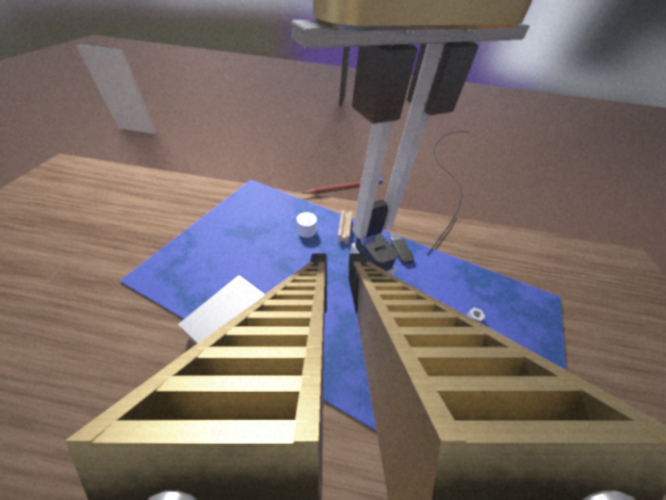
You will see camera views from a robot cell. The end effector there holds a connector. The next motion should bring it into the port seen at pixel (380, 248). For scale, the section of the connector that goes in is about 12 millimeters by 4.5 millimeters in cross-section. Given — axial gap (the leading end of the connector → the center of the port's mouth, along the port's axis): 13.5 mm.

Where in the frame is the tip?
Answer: (368, 242)
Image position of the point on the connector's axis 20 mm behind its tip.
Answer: (372, 225)
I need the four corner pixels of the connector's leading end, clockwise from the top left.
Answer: (360, 242), (372, 238), (375, 242), (363, 245)
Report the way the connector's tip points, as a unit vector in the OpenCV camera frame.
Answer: [-0.06, 0.65, 0.76]
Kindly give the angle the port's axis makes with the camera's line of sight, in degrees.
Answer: 45.3°
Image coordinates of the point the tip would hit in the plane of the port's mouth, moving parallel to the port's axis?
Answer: (365, 252)
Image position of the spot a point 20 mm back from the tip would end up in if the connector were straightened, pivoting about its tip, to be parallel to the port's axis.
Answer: (372, 225)
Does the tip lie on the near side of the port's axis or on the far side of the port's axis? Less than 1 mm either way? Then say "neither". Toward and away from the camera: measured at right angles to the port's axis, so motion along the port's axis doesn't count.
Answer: near side
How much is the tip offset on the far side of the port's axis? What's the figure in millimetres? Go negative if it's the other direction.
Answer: -10.4
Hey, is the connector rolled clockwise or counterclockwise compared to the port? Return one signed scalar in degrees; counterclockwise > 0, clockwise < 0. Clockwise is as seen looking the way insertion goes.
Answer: 0.0
